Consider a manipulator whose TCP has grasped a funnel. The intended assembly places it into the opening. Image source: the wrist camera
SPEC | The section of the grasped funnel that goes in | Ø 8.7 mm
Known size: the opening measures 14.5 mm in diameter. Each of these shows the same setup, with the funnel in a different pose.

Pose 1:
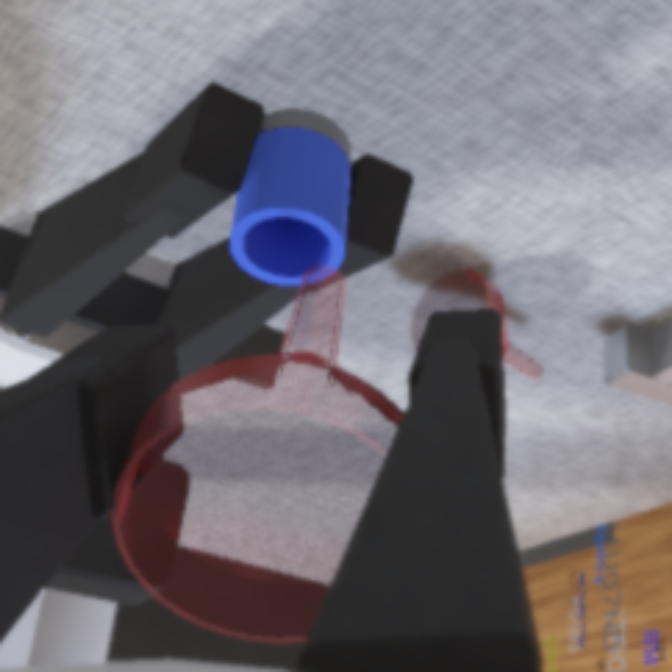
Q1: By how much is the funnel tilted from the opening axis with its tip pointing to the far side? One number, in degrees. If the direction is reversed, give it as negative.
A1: 17.1

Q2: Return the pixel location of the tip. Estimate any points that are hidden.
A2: (324, 284)

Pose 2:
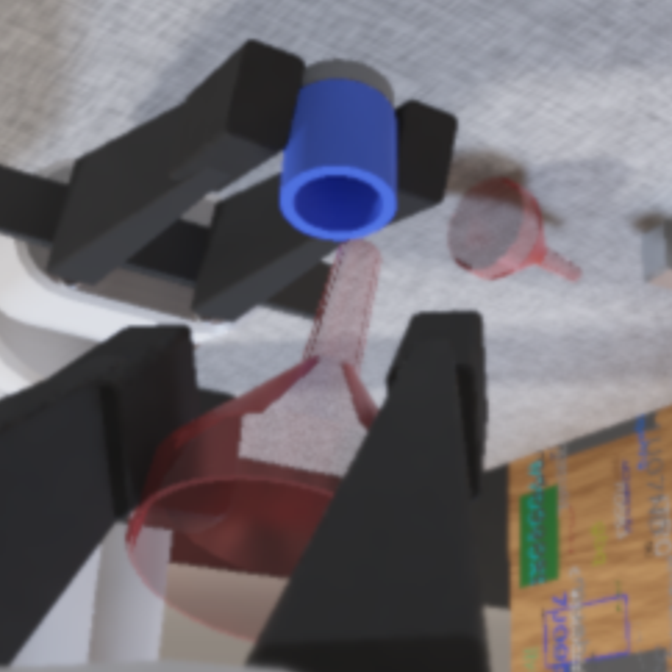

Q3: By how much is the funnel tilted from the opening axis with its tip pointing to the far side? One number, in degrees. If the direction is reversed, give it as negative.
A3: 9.0

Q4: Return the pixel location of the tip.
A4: (359, 255)

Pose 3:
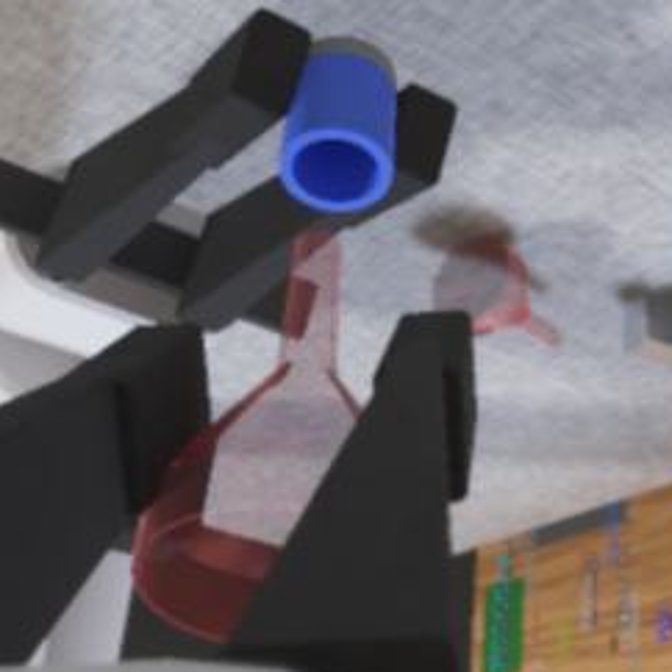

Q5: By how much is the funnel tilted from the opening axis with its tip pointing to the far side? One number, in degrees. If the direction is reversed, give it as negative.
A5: -0.1

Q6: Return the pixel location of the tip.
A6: (318, 246)

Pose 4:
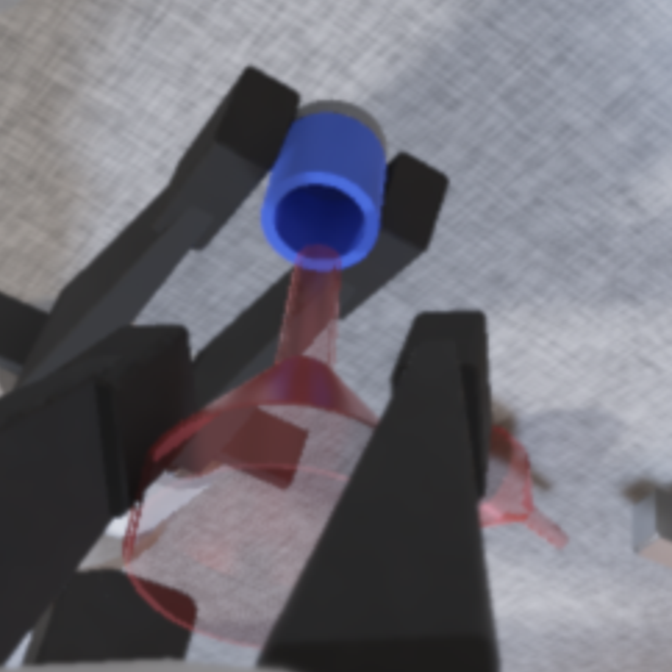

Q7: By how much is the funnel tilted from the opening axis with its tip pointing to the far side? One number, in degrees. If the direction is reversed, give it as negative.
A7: -4.9

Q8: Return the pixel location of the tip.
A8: (318, 261)

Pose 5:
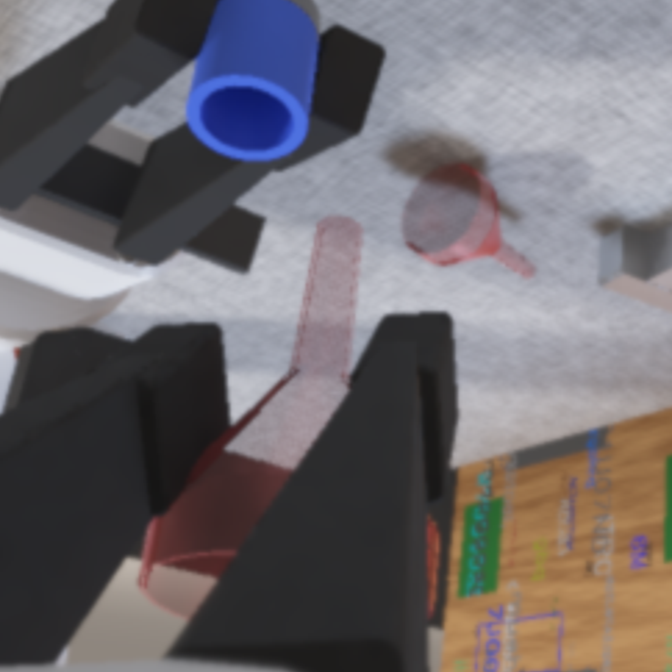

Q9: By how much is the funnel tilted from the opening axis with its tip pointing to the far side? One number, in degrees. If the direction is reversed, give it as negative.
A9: -6.5

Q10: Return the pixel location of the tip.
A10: (340, 228)

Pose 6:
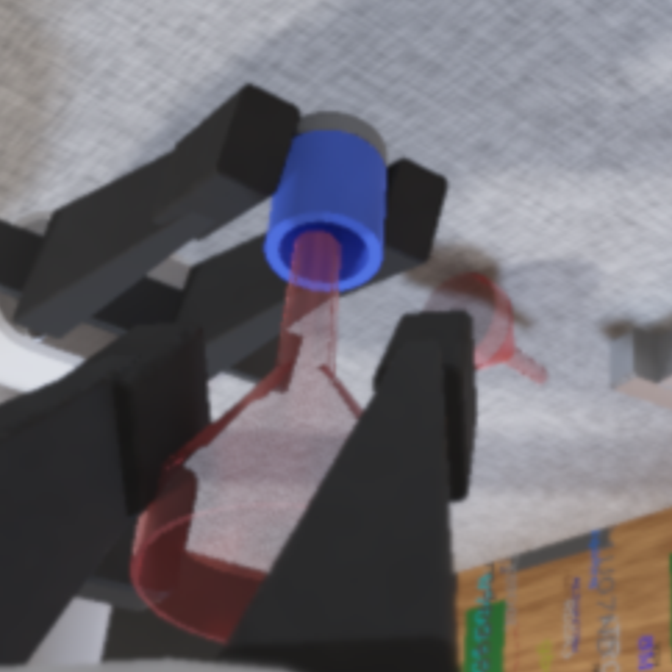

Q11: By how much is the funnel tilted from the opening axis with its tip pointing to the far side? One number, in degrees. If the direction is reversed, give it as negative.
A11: 0.1

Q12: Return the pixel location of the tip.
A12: (317, 246)

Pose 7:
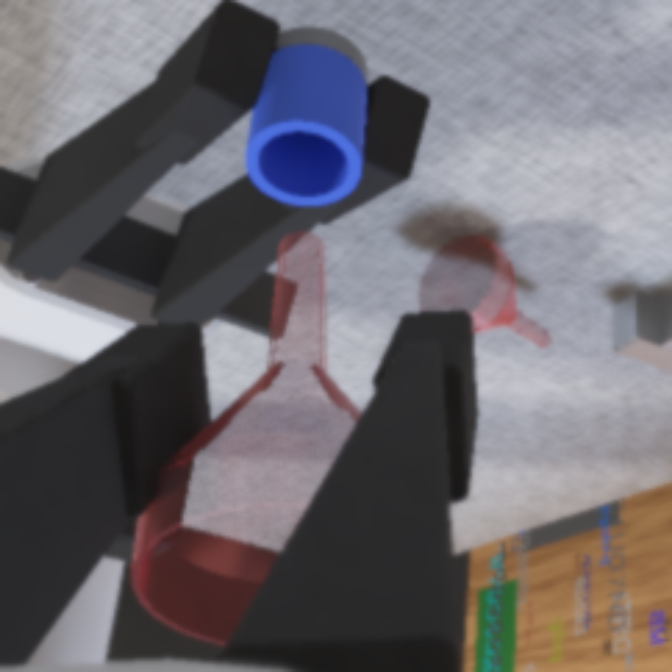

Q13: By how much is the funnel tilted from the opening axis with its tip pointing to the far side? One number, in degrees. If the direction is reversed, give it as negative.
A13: 0.6

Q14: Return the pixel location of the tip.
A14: (302, 247)

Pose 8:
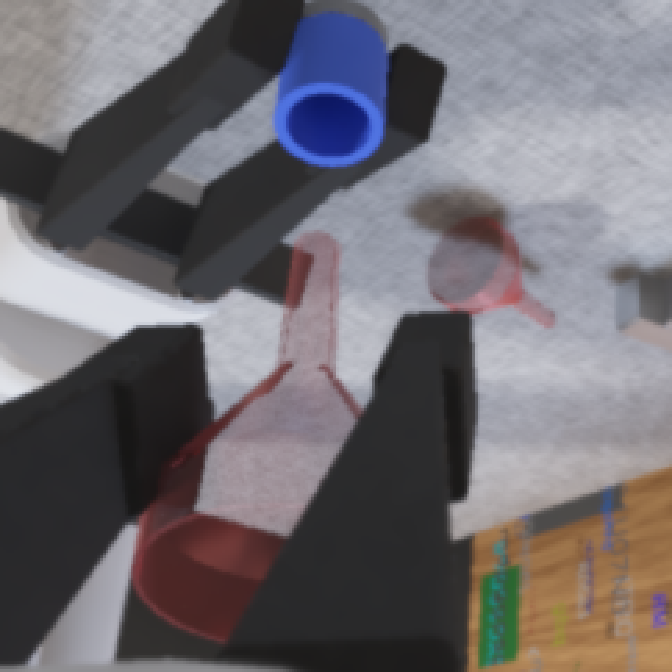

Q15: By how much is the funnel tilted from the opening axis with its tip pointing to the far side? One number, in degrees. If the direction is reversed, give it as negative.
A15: 0.0

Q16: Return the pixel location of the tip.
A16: (317, 246)
